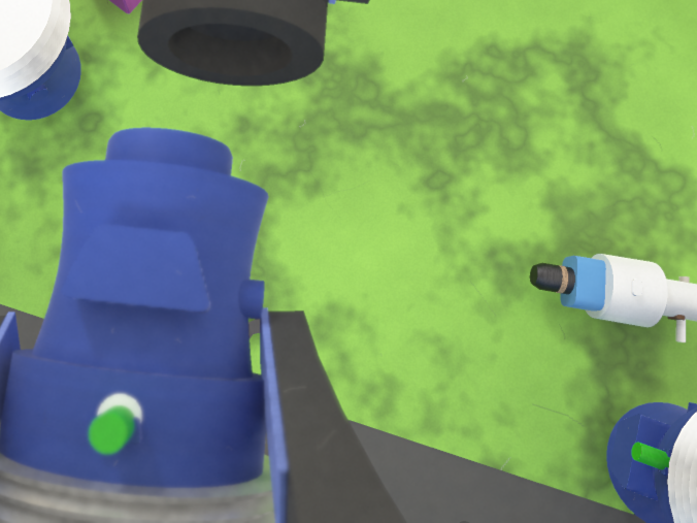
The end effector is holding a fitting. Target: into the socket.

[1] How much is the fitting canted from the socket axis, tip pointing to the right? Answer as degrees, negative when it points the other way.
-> 0

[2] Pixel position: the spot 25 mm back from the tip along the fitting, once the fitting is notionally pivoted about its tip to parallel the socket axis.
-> (154, 269)

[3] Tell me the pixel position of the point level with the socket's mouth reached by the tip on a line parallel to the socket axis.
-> (184, 49)

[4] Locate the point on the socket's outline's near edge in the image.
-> (235, 24)

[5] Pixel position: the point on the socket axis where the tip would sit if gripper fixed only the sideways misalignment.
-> (218, 149)

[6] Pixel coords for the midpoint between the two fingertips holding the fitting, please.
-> (139, 337)

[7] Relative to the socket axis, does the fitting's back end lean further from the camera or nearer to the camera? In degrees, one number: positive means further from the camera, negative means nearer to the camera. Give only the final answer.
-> 0

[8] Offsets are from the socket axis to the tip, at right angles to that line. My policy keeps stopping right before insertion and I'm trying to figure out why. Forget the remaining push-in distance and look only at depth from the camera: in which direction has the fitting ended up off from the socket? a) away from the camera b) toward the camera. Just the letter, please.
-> a

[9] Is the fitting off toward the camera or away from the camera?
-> away from the camera

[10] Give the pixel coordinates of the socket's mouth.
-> (230, 51)

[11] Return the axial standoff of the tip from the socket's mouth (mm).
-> 21.2

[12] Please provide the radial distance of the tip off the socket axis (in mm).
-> 9.8

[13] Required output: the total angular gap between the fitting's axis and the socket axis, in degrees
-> 0
